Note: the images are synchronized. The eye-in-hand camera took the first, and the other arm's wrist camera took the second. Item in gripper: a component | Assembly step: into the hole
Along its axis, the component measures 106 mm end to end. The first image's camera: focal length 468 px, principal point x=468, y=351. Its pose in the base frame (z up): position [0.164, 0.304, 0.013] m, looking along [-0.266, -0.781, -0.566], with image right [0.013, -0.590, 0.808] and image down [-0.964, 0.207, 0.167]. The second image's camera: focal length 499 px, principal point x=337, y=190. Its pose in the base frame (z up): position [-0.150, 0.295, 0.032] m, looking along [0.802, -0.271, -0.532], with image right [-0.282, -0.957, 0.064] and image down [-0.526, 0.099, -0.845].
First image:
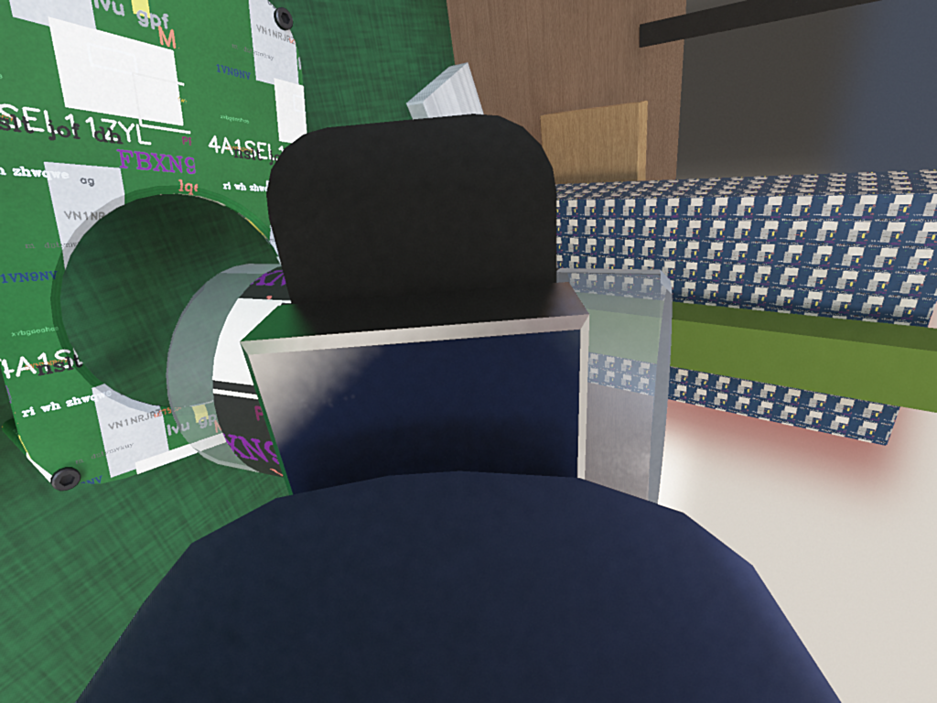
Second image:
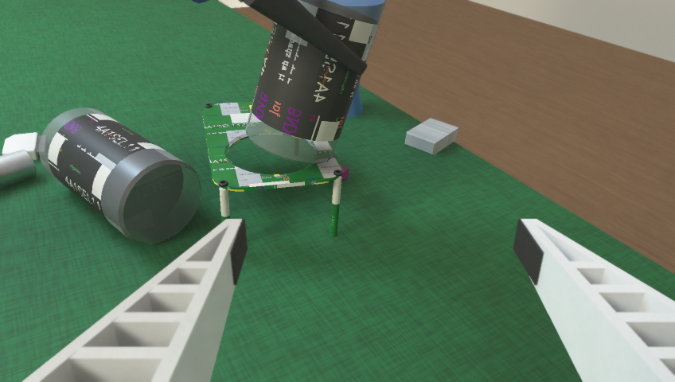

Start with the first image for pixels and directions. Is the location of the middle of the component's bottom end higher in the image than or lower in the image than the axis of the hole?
Lower
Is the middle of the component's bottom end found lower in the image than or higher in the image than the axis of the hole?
Lower
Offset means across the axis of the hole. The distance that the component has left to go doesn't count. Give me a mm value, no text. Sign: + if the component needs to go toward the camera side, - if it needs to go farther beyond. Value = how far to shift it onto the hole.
14
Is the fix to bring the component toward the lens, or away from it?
Toward the lens, 14 mm.
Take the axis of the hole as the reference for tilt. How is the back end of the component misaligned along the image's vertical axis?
Tilted up
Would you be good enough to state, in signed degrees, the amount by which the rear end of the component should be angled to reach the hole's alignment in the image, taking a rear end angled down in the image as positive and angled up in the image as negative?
+9°
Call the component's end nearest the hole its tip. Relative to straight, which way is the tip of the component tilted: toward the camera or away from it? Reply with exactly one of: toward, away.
toward
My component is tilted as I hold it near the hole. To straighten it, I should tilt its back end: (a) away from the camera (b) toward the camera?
b
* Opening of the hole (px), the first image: x=198, y=305
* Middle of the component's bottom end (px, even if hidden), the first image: x=255, y=364
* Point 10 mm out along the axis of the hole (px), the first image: x=216, y=309
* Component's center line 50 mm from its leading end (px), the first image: x=413, y=381
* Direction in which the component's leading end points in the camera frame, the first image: [-0.94, -0.07, 0.34]
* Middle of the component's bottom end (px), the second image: x=289, y=143
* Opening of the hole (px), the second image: x=272, y=150
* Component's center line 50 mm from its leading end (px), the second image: x=312, y=67
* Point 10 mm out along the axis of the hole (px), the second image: x=272, y=136
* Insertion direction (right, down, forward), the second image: [-0.06, 0.84, 0.53]
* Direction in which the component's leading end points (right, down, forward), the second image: [-0.32, 0.85, 0.41]
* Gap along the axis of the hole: 13 mm
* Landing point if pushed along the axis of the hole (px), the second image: x=289, y=161
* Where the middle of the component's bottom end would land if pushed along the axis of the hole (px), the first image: x=231, y=356
